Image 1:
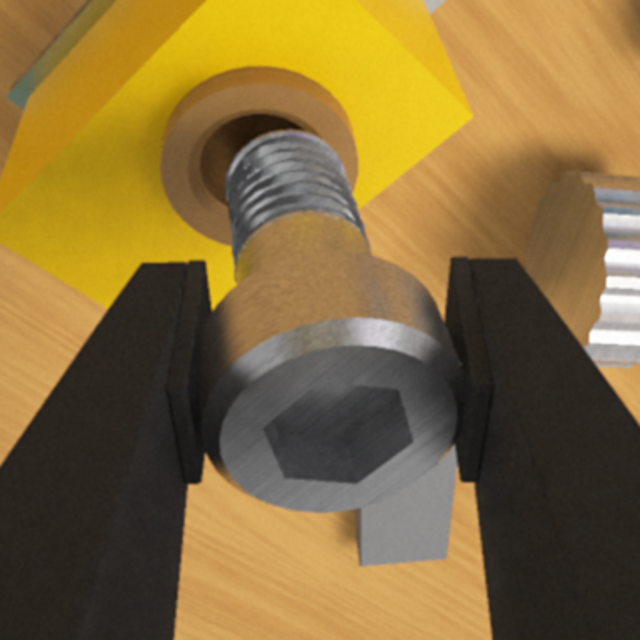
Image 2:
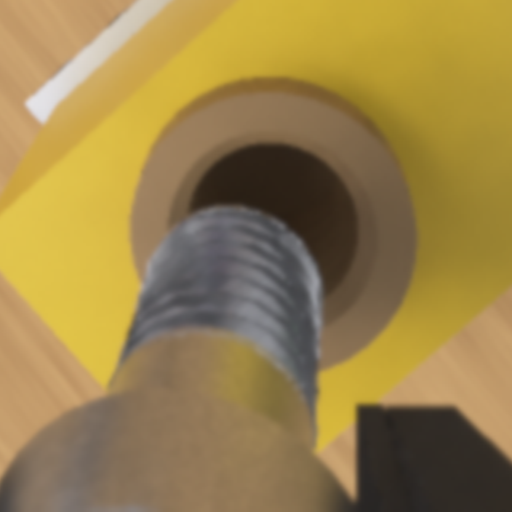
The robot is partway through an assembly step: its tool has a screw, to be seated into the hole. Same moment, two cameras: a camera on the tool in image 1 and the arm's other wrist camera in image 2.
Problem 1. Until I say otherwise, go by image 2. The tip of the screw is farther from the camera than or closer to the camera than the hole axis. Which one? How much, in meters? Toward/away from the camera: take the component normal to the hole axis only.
0.0030 m farther

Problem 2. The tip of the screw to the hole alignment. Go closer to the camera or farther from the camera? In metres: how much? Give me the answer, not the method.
0.0030 m closer

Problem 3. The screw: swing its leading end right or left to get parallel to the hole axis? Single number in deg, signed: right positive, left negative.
-3

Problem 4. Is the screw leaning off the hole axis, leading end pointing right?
Yes

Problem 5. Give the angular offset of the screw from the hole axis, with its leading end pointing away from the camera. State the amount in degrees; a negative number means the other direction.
-3

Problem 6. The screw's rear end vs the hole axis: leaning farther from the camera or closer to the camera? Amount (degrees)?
3 degrees farther
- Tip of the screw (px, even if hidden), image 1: [285, 180]
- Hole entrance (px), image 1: [260, 172]
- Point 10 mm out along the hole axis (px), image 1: [262, 206]
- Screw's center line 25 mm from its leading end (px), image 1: [305, 273]
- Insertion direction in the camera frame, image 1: [-0.07, -0.62, 0.78]
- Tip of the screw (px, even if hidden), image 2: [234, 287]
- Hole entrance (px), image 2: [271, 235]
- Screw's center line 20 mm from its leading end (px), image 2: [212, 403]
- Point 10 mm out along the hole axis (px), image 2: [270, 277]
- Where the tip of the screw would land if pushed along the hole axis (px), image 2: [237, 257]
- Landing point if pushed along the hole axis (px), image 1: [283, 157]

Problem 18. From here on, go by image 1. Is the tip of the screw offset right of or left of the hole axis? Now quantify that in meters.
0.0041 m right

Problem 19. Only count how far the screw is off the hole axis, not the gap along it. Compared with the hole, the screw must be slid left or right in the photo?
Left

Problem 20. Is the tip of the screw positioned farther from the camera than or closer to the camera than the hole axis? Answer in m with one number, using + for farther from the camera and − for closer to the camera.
-0.0027

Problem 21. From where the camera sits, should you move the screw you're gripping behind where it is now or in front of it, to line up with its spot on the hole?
Behind
